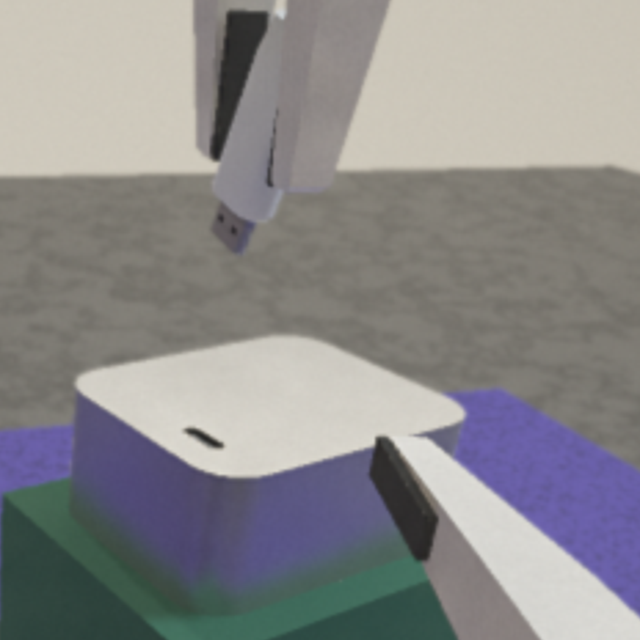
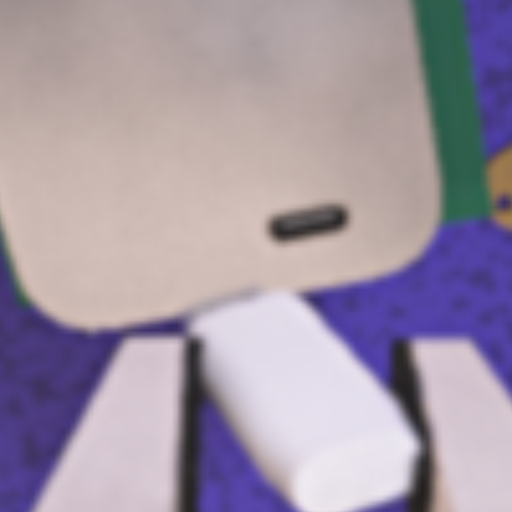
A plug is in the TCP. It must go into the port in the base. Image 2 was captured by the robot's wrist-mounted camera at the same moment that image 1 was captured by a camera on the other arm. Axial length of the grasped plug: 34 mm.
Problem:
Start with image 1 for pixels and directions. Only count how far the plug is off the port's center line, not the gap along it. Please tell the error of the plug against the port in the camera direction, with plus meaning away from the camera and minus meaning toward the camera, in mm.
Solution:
+10.3 mm

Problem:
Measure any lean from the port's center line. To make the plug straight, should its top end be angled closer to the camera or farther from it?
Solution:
It should be angled farther from the camera.

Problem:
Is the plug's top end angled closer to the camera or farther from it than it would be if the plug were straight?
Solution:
It's angled closer to the camera.

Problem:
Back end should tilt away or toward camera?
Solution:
away

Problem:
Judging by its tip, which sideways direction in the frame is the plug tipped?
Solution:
Left

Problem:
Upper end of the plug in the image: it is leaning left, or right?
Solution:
right

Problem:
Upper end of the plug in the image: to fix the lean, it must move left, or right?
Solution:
left

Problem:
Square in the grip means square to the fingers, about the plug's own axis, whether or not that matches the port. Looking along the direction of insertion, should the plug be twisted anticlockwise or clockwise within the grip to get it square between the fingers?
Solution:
clockwise

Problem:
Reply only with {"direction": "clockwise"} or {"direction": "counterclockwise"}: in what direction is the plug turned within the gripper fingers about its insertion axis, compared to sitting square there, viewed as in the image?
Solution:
{"direction": "counterclockwise"}
